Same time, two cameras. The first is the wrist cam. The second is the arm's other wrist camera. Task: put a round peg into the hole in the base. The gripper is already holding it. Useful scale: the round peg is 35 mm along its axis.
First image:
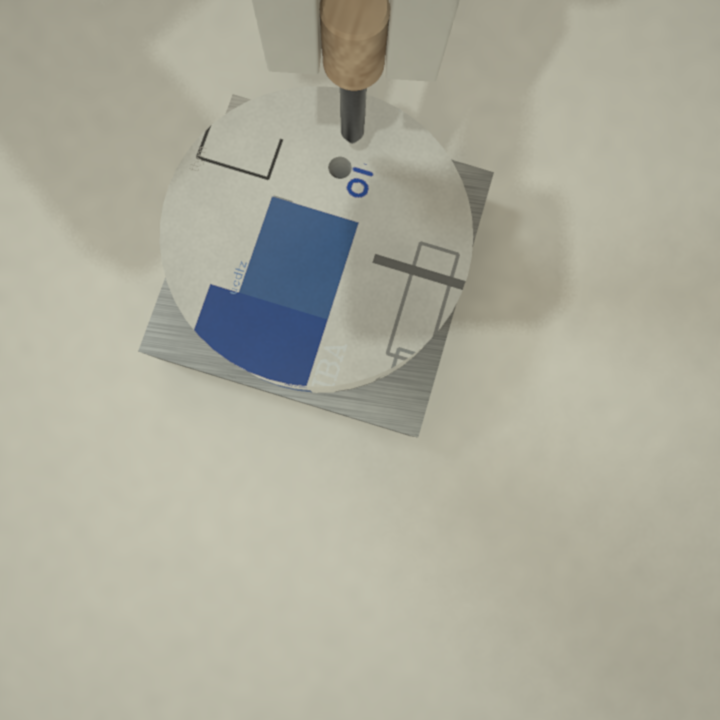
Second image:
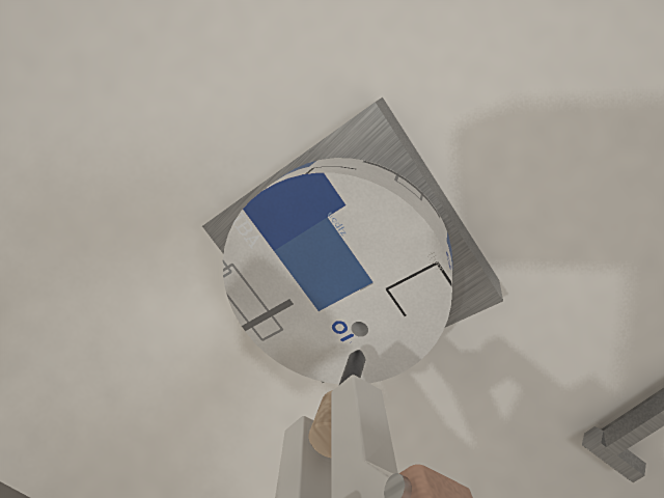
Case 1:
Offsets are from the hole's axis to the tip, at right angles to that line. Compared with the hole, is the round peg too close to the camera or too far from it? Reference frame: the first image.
Too far

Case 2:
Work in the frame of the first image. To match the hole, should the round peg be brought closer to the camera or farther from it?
Closer

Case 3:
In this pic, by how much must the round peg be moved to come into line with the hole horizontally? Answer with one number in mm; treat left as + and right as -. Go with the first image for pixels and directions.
+2.7 mm

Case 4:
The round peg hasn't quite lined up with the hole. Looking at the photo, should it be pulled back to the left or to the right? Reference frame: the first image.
It should be pulled back to the left.

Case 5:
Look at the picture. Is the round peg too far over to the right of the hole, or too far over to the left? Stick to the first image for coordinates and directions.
right
